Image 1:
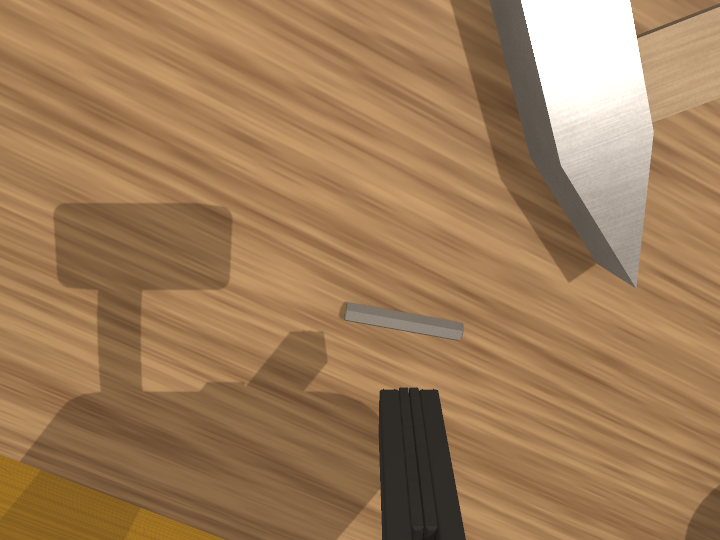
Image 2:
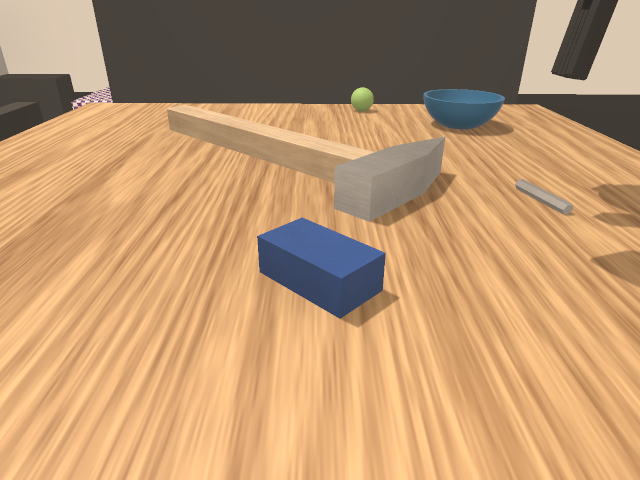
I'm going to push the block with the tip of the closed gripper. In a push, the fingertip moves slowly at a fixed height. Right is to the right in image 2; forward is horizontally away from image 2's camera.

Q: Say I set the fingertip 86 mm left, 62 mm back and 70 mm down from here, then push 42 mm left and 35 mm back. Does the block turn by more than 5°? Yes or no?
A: Yes
